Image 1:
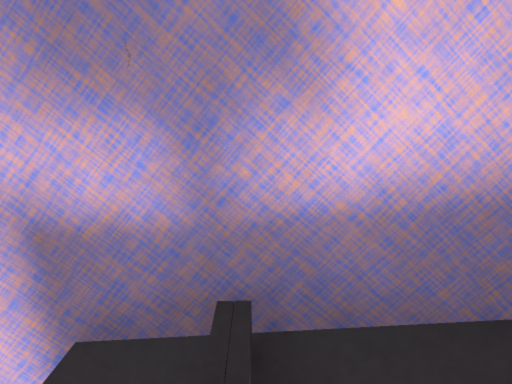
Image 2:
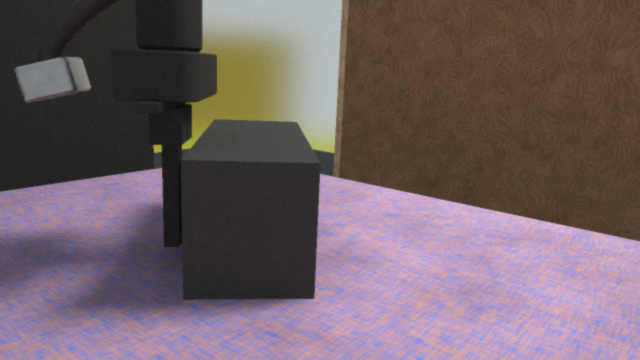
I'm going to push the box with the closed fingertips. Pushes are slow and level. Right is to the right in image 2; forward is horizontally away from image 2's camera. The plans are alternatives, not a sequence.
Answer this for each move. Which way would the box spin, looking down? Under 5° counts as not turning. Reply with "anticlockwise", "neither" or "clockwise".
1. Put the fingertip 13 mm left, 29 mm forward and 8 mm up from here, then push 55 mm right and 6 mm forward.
neither
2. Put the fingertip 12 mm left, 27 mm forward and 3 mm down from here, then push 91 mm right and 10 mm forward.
neither
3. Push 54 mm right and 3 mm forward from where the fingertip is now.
anticlockwise
